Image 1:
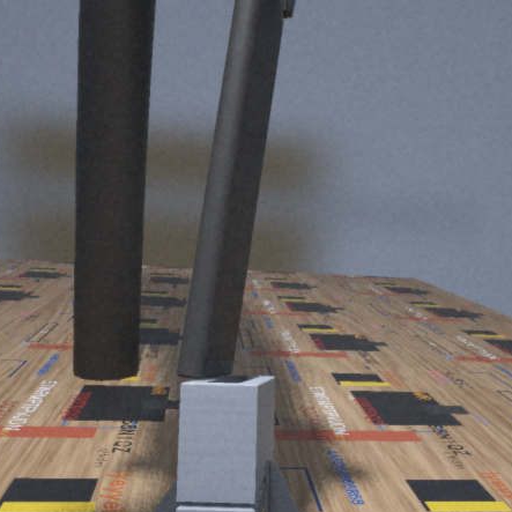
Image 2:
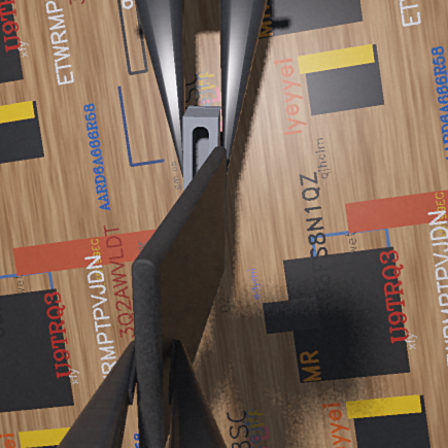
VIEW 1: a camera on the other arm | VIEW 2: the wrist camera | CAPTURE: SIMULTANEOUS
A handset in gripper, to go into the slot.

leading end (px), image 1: (208,375)
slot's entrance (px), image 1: (238,378)
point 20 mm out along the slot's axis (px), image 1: (239,311)
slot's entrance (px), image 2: (200,193)
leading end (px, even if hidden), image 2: (219,210)
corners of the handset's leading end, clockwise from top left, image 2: (214,147), (225,148), (224,269), (213,268)
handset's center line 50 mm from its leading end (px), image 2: (201,249)
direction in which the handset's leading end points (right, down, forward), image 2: [0.18, -0.30, 0.94]
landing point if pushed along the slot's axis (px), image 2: (219,210)
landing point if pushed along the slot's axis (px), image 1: (208,377)

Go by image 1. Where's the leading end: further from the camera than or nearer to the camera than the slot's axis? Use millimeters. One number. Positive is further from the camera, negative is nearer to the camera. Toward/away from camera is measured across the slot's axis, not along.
10.2

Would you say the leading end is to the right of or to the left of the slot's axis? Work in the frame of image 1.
left

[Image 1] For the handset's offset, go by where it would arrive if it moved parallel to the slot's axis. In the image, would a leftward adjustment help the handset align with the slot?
No
